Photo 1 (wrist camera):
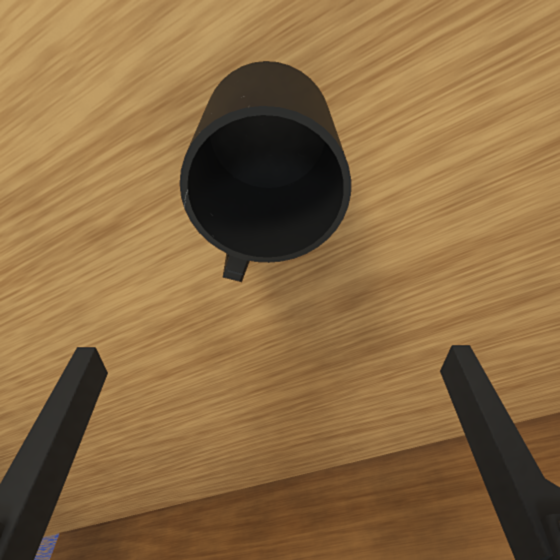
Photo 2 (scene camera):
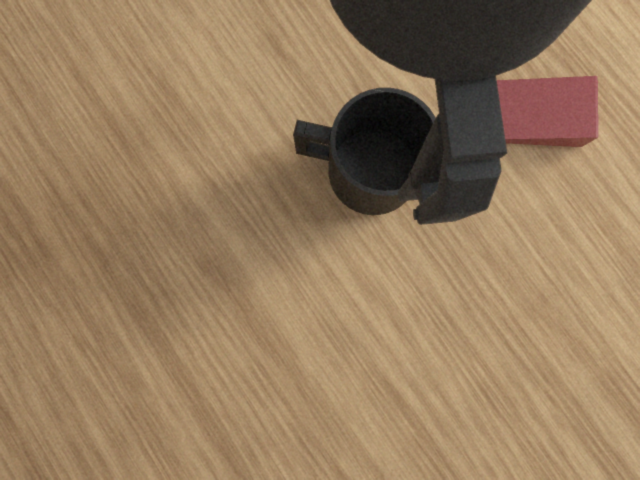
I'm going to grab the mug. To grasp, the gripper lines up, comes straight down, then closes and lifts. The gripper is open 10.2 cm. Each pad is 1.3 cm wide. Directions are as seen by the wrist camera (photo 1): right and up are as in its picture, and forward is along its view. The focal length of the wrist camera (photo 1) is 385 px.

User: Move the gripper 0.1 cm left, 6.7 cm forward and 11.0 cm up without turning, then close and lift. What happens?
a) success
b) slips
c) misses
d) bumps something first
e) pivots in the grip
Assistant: b

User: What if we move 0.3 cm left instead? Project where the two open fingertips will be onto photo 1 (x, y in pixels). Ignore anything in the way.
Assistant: (92, 360) and (436, 358)

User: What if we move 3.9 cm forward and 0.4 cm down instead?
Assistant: (146, 348) and (402, 347)
